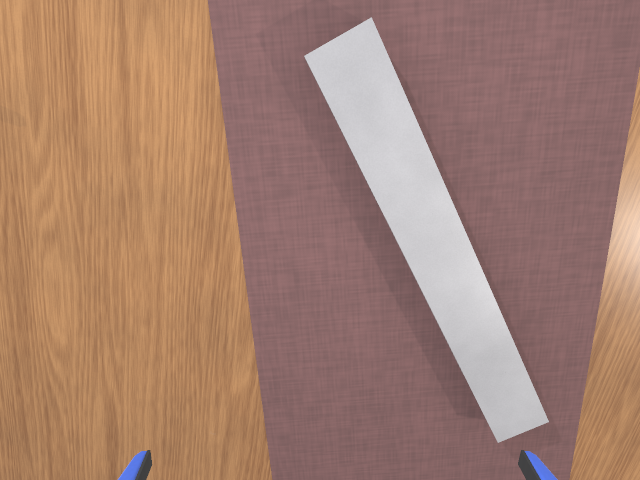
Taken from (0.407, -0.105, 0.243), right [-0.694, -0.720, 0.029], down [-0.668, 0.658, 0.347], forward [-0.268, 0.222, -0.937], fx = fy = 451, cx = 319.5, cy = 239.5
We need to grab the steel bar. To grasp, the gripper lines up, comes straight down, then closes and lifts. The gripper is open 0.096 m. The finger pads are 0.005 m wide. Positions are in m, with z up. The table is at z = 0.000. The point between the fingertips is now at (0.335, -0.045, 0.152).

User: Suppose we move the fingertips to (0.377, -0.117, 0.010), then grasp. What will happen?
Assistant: It swings in the fingers, since they grip too far from its center of mass.
